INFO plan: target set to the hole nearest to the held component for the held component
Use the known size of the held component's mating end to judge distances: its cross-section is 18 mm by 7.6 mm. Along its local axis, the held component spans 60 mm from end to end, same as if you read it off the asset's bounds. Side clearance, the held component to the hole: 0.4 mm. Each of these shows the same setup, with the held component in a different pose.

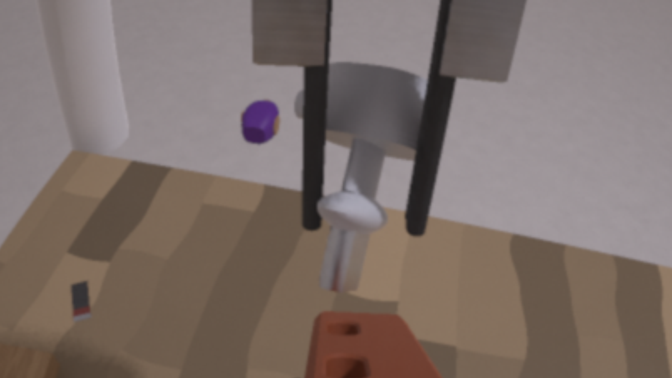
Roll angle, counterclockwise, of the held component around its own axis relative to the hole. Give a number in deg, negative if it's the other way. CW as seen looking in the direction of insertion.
-23.4
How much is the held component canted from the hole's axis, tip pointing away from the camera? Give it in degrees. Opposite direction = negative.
-0.4
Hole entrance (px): [342, 327]
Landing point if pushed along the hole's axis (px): [336, 325]

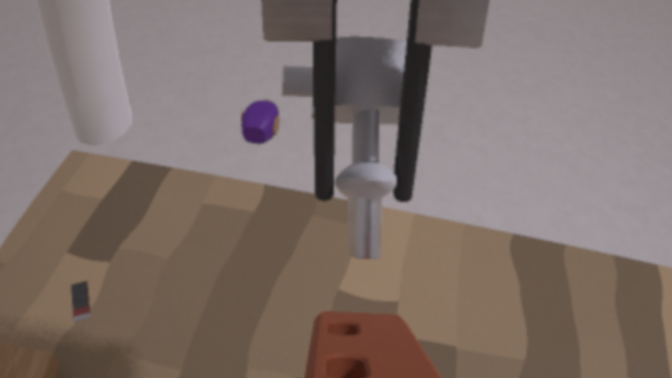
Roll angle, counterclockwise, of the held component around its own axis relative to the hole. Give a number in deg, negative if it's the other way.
9.1
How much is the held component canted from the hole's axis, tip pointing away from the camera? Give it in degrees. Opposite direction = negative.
0.2
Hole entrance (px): [342, 327]
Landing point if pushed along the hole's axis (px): [359, 323]

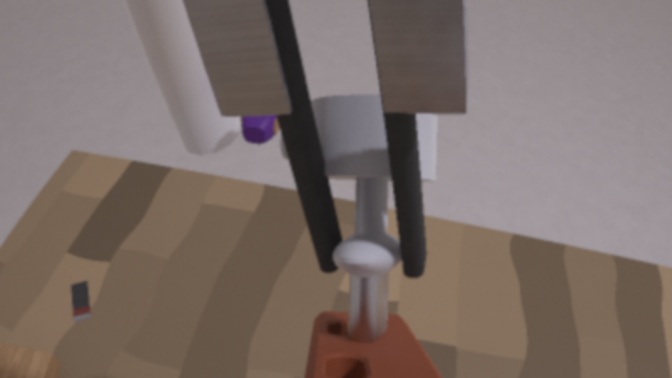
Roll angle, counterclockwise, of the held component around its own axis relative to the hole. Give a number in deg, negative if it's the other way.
-19.1
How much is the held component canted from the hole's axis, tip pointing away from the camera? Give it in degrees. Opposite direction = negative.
1.5
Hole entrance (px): [342, 327]
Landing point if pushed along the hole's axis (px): [367, 335]

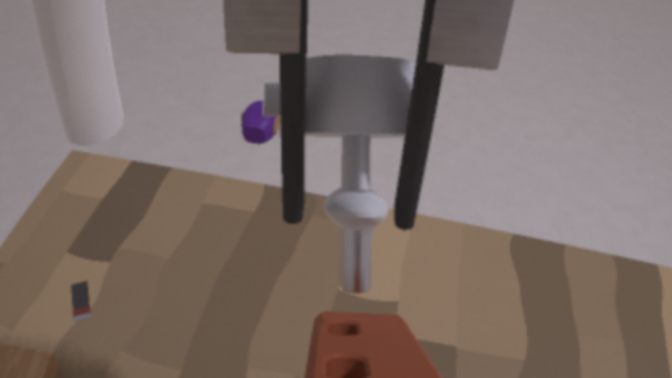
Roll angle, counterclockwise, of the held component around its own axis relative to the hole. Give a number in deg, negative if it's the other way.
9.0
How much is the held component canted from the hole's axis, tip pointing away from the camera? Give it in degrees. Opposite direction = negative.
5.9
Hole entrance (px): [342, 327]
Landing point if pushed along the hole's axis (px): [351, 328]

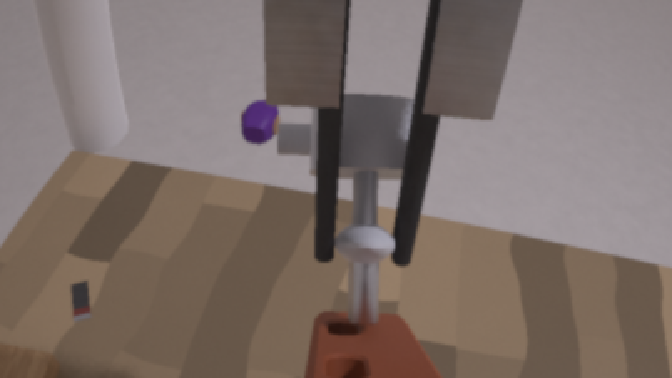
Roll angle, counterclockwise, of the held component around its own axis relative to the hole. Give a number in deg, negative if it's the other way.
3.2
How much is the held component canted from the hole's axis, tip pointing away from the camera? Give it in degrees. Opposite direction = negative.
-1.8
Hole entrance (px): [342, 327]
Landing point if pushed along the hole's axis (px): [361, 328]

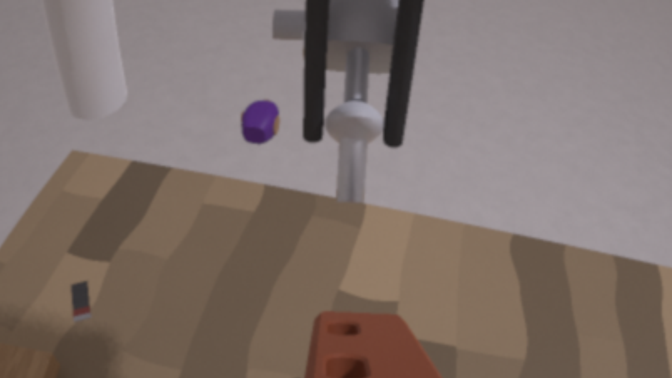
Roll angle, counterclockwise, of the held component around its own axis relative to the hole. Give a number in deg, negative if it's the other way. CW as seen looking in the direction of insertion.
0.0
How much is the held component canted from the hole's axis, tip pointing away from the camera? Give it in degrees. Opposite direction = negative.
0.0
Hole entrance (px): [342, 327]
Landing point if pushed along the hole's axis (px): [342, 327]
